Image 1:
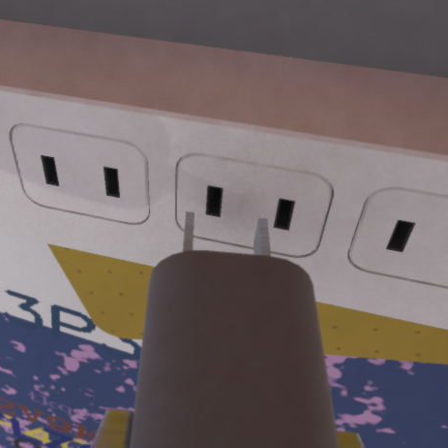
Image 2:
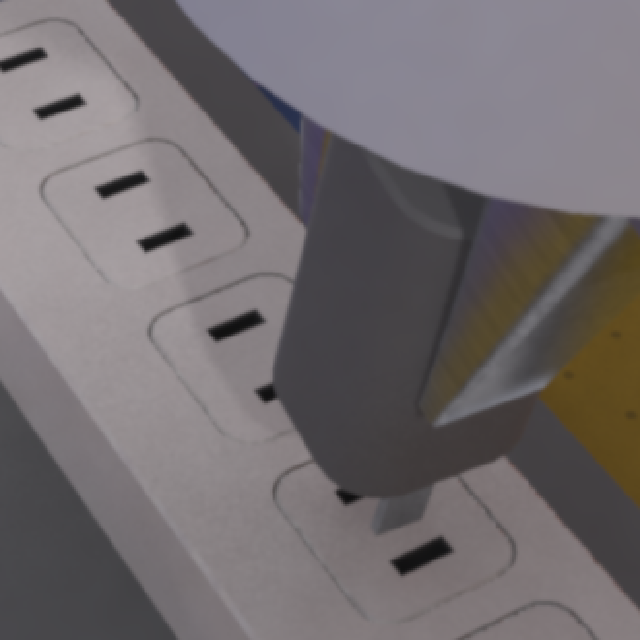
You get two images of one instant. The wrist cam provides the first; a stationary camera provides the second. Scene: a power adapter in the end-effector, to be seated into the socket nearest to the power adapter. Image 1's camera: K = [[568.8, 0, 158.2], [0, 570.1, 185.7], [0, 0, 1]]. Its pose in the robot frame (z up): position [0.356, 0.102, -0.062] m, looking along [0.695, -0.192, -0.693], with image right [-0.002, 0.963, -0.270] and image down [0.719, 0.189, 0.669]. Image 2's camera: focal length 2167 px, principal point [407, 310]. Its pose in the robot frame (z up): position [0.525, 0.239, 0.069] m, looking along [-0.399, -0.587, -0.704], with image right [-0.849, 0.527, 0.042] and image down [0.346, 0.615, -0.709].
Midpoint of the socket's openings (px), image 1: [248, 208]
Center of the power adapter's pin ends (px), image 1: [224, 226]
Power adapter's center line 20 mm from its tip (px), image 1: [225, 319]
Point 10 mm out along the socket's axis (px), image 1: [239, 249]
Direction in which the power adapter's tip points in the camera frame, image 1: [0.08, -0.65, 0.75]
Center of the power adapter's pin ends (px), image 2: [370, 482]
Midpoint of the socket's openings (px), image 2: [393, 520]
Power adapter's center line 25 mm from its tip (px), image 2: [410, 364]
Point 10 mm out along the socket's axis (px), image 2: [396, 467]
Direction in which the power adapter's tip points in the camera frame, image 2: [-0.19, 0.60, 0.78]
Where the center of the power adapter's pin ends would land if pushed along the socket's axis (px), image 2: [369, 505]
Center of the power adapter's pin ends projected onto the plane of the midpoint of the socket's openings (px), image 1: [228, 209]
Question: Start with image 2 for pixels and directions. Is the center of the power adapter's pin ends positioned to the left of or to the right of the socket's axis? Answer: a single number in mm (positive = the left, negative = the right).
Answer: 3.0
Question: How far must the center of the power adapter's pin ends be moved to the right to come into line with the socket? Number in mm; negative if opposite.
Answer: 3.0
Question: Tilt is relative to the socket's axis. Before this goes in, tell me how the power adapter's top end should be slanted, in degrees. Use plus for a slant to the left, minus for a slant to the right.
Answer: +8.8°
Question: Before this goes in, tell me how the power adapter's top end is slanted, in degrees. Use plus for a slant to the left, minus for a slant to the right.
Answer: -8.8°
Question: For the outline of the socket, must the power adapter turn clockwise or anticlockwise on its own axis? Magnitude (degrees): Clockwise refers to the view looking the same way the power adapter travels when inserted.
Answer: 2.7° anticlockwise
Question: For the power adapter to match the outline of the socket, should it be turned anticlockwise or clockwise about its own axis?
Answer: Anticlockwise
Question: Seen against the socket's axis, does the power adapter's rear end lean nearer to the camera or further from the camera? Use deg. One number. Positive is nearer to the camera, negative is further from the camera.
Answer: 7.5
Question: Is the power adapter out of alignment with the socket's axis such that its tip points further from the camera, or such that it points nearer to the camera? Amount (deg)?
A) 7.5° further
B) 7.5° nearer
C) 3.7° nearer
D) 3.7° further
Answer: A
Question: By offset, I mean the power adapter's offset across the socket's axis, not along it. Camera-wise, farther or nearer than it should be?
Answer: Farther
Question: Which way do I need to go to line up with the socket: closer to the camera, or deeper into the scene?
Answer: Closer to the camera.
